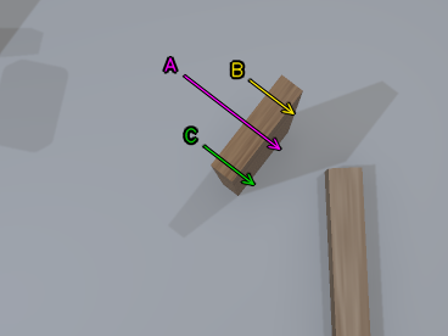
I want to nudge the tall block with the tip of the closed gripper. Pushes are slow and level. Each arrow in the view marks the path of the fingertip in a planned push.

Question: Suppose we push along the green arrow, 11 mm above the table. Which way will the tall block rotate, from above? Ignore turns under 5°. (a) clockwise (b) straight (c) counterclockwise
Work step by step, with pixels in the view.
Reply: The push goes from (204, 146) to (253, 184).
In the view, it goes mostly right.
The center of mass is at (256, 145). Projected to the push's height, it's at (255, 156).
The push's line passes below the center of mass.
Pushing right, below the center of mass, turns it counterclockwise.
Answer: c
